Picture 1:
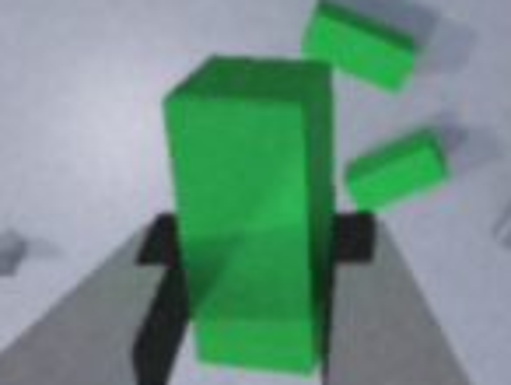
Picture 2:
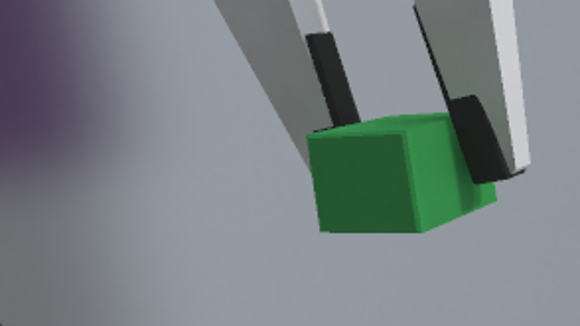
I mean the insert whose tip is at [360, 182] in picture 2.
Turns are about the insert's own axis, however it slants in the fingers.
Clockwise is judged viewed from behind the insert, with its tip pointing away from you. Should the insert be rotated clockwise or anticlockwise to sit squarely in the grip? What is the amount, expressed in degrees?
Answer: clockwise, 9 degrees

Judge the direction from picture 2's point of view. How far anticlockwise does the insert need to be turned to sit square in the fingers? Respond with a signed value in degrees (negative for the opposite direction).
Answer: 9

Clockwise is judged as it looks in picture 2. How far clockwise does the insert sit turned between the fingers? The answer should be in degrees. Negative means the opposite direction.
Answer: 9
